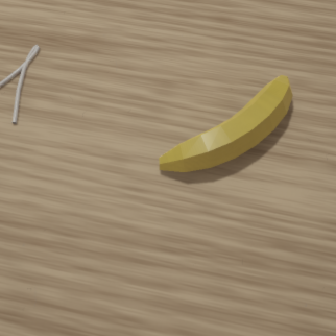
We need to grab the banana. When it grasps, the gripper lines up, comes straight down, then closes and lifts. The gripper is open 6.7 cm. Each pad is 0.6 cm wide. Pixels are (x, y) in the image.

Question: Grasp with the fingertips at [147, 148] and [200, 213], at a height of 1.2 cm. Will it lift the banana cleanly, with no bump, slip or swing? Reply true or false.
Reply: false
